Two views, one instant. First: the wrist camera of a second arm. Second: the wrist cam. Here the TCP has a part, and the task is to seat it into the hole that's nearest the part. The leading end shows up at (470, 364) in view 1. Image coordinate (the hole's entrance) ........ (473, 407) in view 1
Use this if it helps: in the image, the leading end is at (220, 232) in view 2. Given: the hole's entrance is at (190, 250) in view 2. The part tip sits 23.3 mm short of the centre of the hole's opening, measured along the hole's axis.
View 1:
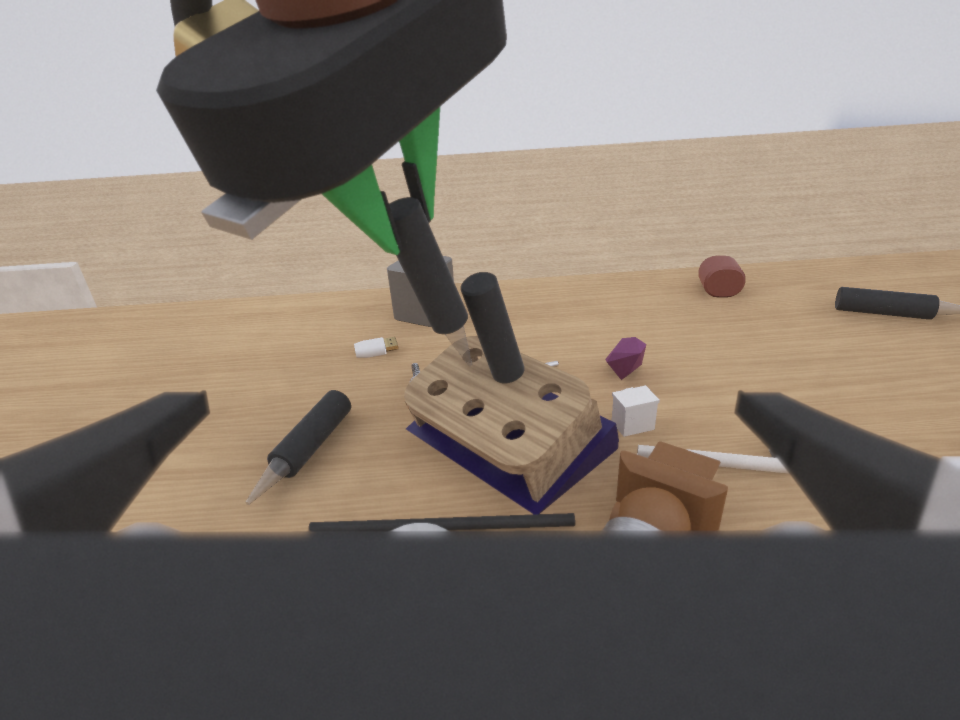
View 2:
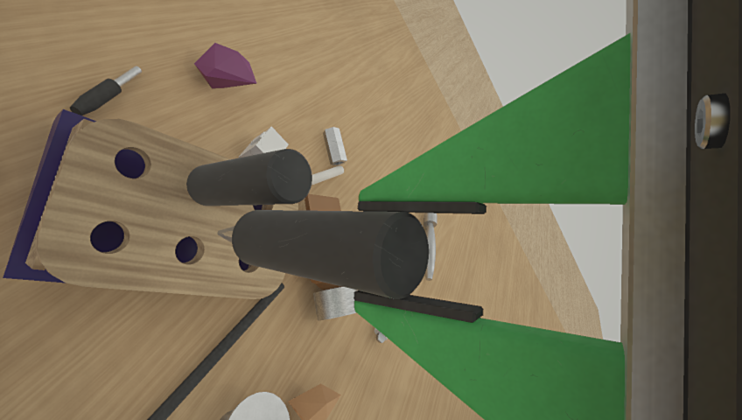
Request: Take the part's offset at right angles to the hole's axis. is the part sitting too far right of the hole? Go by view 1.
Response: yes
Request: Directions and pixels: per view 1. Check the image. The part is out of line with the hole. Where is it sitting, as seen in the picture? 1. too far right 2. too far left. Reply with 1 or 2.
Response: 1
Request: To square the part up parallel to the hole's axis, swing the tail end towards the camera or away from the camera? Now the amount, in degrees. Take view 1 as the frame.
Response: 2° towards
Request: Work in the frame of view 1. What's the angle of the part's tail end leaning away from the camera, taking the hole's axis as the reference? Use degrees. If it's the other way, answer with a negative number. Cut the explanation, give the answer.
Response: 2
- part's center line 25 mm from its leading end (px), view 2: (253, 237)
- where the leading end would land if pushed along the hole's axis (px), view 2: (193, 230)
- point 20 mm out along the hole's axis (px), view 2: (212, 254)
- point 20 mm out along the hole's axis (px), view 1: (461, 380)
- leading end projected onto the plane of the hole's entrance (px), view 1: (483, 396)
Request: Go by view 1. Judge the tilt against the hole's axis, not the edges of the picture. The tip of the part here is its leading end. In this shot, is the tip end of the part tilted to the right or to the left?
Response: It's tilted to the right.
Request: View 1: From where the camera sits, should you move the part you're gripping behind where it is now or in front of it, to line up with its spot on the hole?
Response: In front
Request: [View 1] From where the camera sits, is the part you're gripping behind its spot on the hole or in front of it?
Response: Behind
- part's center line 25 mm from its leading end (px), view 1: (452, 326)
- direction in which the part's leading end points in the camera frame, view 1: [0.31, 0.70, 0.64]
